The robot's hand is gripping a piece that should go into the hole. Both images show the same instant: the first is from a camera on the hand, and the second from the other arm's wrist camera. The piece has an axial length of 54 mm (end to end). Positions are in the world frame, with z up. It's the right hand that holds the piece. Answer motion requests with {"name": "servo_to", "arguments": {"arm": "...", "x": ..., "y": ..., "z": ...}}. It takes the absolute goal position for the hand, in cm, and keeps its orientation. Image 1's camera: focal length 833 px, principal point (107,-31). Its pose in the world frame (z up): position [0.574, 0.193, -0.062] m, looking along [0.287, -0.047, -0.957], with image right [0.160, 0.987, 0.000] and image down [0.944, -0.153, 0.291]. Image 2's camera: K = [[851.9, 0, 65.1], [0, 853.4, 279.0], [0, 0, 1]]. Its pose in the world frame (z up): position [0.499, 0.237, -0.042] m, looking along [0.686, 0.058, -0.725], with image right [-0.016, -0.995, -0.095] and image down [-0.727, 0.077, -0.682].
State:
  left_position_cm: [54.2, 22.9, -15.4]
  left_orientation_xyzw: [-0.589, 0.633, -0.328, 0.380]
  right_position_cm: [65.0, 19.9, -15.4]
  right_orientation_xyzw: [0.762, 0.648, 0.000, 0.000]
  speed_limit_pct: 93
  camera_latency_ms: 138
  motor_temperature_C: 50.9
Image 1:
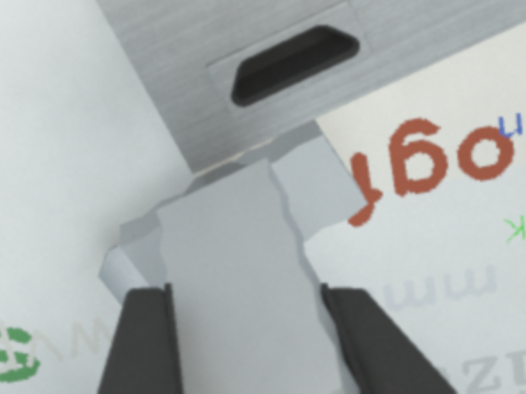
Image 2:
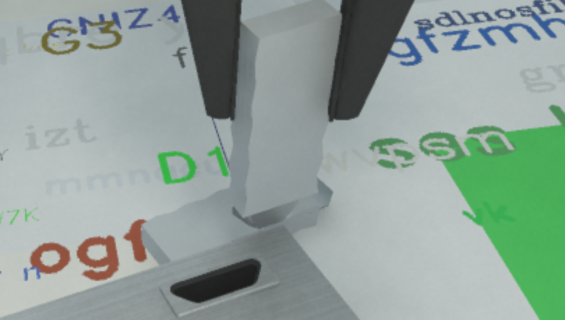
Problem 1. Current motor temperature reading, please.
50.9 C
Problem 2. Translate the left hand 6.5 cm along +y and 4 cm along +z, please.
{"name": "servo_to", "arguments": {"arm": "left", "x": 54.2, "y": 29.4, "z": -11.4}}
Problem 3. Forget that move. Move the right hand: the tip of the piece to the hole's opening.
{"name": "servo_to", "arguments": {"arm": "right", "x": 63.2, "y": 21.3, "z": -15.4}}
